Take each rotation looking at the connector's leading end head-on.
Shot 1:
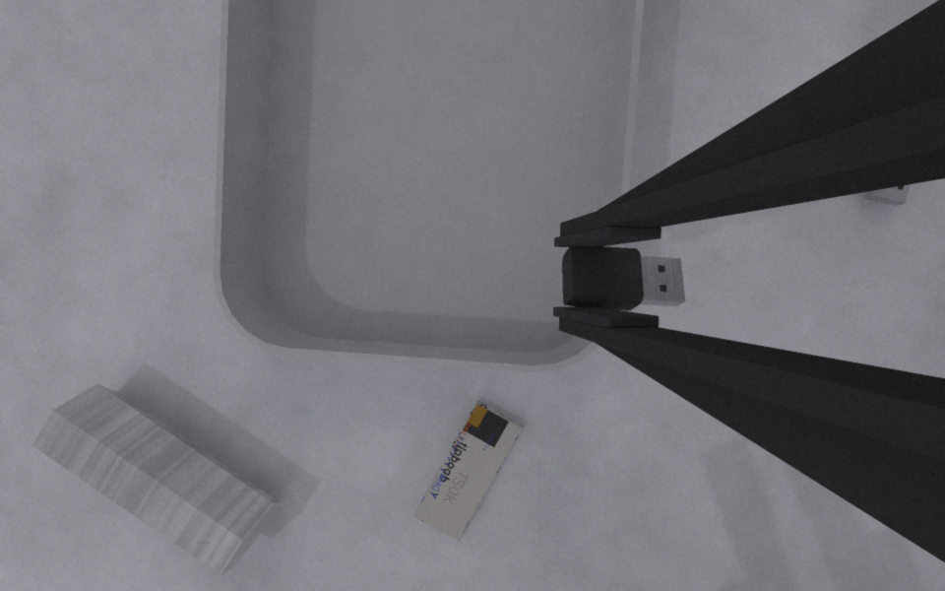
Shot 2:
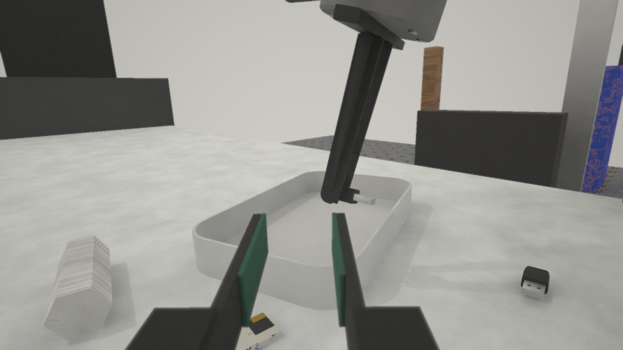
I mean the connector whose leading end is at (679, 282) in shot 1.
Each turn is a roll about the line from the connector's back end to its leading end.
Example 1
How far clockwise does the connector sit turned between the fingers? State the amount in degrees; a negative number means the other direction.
19
